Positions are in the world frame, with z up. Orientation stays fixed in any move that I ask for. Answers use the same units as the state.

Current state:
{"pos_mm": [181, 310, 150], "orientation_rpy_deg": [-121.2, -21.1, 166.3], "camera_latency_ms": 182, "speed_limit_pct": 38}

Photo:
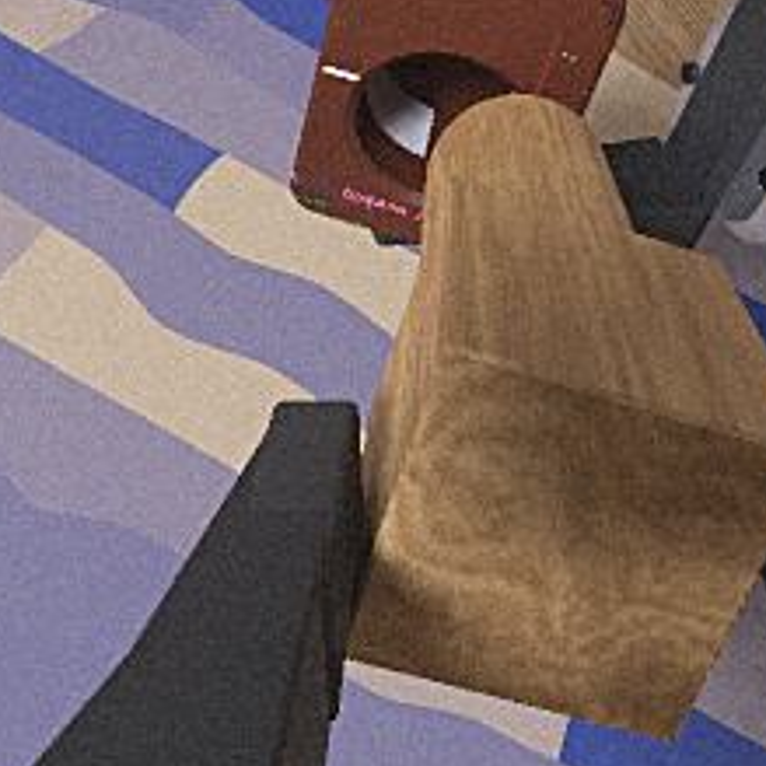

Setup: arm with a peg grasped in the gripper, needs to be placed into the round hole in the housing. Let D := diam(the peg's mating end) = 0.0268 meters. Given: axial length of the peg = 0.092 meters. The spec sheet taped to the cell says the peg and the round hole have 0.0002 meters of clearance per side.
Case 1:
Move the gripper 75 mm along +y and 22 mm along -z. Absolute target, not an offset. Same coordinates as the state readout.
[181, 385, 128]
